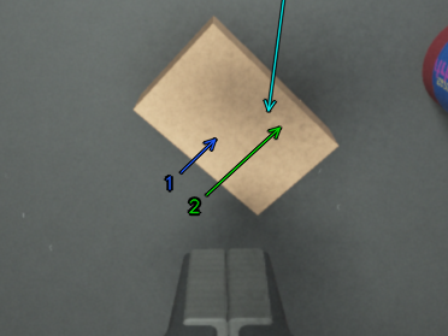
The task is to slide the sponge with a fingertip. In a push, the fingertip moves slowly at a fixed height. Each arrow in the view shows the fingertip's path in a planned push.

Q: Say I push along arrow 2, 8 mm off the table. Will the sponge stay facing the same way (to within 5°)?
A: No
